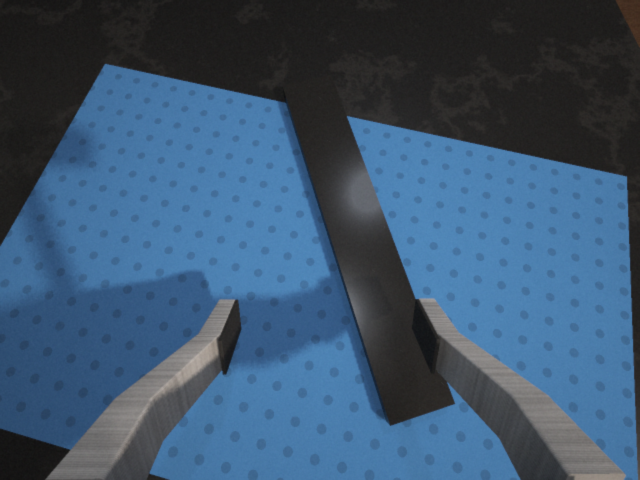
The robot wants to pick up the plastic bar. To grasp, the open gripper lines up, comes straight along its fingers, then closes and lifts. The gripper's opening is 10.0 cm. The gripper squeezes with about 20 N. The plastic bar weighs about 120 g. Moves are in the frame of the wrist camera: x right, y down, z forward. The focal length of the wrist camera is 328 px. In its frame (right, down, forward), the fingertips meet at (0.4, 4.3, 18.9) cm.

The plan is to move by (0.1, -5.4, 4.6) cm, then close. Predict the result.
It's held firmly, and lifts cleanly.

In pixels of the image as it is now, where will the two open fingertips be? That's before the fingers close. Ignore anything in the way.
(257, 223) and (397, 223)

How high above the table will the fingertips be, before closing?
1.3 cm

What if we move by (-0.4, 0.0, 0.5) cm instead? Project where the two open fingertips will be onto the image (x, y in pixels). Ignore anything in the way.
(234, 312) and (403, 311)

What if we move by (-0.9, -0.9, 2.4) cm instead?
(235, 291) and (389, 291)

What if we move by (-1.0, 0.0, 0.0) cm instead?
(222, 314) and (395, 313)

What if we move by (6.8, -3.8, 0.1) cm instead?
(358, 248) and (531, 247)

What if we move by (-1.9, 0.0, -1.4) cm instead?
(198, 320) and (385, 319)

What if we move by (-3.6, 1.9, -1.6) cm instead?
(164, 357) and (354, 356)
